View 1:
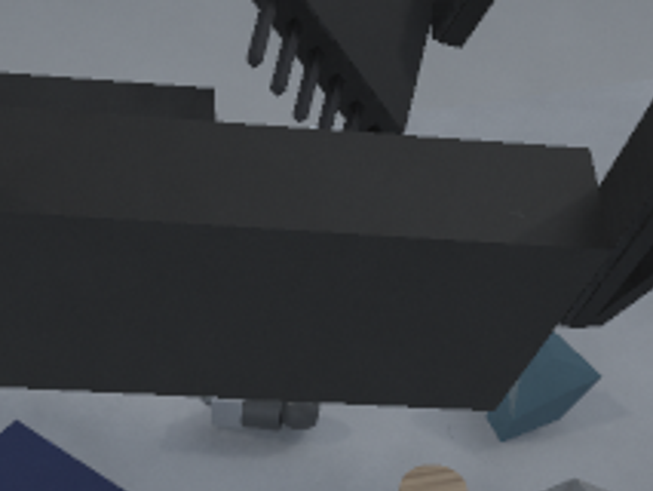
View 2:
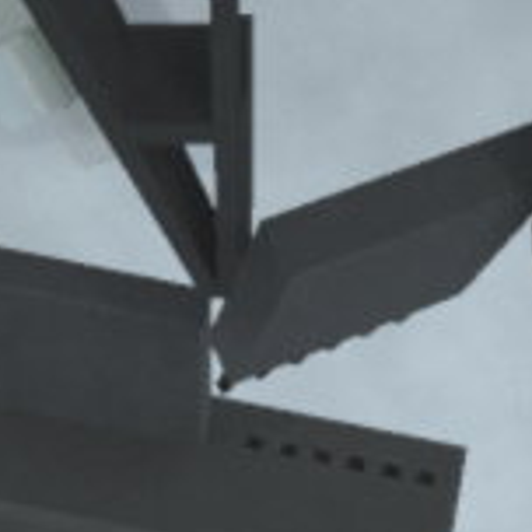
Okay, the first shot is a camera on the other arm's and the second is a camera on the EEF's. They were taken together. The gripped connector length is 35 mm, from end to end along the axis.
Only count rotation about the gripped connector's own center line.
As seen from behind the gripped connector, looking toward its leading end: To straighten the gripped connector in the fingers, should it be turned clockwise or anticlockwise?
Clockwise
